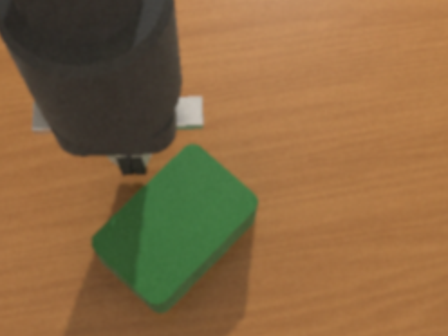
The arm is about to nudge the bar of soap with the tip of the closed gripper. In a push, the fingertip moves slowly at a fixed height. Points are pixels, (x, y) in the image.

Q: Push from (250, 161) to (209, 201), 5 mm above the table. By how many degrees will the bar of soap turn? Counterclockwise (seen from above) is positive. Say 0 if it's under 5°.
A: 0
